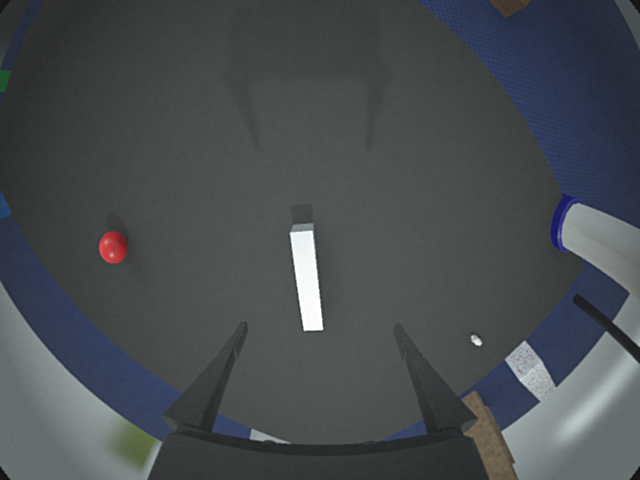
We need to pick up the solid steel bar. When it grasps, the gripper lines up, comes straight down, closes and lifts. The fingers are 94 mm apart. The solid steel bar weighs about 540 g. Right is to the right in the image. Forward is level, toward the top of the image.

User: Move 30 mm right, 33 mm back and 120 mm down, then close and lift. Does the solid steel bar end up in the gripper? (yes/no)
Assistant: no

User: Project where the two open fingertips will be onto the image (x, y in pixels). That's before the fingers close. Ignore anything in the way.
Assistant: [306, 280] and [388, 280]

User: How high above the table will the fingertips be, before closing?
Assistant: 12 mm

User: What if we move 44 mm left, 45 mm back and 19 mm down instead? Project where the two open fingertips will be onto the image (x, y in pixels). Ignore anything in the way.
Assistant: [213, 346] and [324, 355]

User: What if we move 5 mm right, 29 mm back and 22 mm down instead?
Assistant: [267, 336] and [387, 337]
